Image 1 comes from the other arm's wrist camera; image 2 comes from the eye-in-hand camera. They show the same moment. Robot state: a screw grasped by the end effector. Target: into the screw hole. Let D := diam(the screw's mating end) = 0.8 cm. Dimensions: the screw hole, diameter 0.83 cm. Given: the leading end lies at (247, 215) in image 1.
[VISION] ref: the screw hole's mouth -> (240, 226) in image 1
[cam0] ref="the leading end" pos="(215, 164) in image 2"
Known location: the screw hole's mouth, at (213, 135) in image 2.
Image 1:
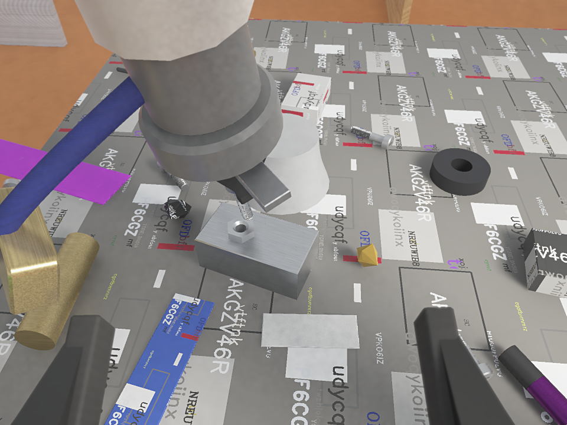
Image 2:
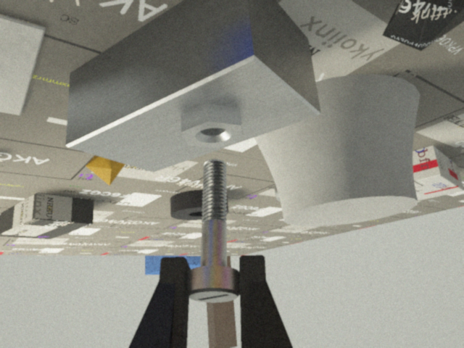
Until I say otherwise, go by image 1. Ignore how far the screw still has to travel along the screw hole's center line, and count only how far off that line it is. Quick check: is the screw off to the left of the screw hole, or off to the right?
It's off to the right.
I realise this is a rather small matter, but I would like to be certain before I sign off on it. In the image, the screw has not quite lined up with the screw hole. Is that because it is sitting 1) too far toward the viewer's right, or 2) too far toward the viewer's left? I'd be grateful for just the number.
1
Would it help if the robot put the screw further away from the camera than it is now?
No
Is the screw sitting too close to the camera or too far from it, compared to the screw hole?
Too far
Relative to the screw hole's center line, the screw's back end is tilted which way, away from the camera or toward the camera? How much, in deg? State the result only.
Toward, 8.7 deg
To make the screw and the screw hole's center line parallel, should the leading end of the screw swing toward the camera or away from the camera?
Toward
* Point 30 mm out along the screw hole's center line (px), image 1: (237, 196)
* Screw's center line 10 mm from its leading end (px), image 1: (245, 208)
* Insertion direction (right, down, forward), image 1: [0.00, 0.71, 0.71]
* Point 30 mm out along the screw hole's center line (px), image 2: (219, 225)
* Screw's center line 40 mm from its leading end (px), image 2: (213, 283)
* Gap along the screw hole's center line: 7.8 mm
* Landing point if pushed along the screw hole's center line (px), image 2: (213, 143)
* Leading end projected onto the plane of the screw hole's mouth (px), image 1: (248, 223)
